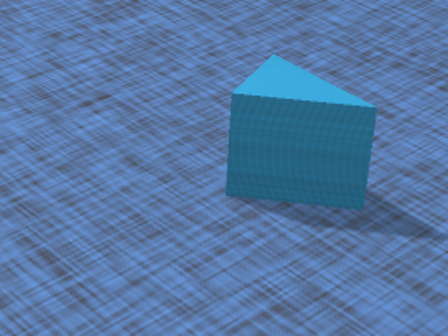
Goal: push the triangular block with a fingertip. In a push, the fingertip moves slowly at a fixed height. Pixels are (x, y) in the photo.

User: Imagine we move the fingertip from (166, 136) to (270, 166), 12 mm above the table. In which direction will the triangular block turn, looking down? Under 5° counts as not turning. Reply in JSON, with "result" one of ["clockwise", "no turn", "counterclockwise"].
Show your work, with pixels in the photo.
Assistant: In the photo, it goes mostly right.
The center of mass is at (288, 135). Projected to the push's height, it's at (286, 155).
The push's line passes below the center of mass.
Pushing right, below the center of mass, turns it counterclockwise.
Answer: {"result": "counterclockwise"}
